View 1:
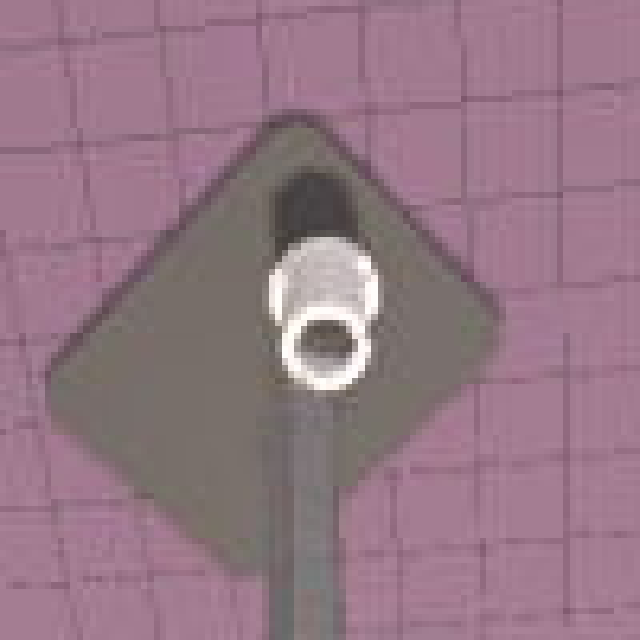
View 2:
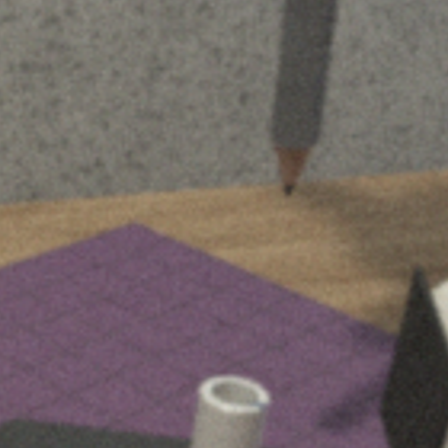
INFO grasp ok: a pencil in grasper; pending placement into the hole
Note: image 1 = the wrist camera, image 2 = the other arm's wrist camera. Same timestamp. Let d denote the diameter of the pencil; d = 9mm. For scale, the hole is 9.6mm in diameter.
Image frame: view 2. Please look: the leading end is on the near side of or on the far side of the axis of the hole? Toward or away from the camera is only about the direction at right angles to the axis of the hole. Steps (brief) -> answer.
View 2: leading end at (287, 195), hole at (234, 393)
View 1: leading end at (301, 375), hole at (325, 347)
Let g be the gap along the axis, d the offset away from view 2's camera, and s the offset to the right in view 2
s ≈ 3.3 mm
In view 2 it looks 38.5 mm out along the axis: 0.88 g + 0.48 d = 38.5
In view 1 it looks 3.4 mm out along the axis: 0.34 g - 0.76 d - 0.55 s = 3.4
Solving: g = 38.2 mm, d = 10.2 mm
Answer: far side
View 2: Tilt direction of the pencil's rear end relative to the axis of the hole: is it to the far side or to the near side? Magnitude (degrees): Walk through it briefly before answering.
If it were straight, the pencil would be seen about 70° from end-on
It's seen about 65° from end-on
Its rear end leans 70 - 65 = 5° to the near side, so its leading end points to the far side
Answer: near side, 5°
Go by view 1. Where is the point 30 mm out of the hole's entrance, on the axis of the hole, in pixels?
(327, 424)
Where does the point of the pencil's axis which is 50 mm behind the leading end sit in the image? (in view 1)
(304, 583)
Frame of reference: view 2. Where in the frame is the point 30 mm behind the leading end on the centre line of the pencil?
(306, 41)
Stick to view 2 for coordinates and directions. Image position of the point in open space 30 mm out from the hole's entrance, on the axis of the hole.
(259, 253)
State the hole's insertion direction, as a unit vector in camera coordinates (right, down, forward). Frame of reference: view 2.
[-0.06, 0.89, 0.45]
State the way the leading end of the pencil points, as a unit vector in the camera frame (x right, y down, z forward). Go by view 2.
[0.01, 0.86, 0.51]
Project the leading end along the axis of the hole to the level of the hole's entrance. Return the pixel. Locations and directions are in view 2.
(255, 371)
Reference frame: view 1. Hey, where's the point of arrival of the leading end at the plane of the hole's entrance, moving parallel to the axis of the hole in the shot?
(301, 279)
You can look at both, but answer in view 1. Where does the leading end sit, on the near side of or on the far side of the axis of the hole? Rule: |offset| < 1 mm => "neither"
near side
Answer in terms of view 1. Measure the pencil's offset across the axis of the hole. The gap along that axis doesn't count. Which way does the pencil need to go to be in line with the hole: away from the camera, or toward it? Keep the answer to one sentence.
It needs to go away from the camera.
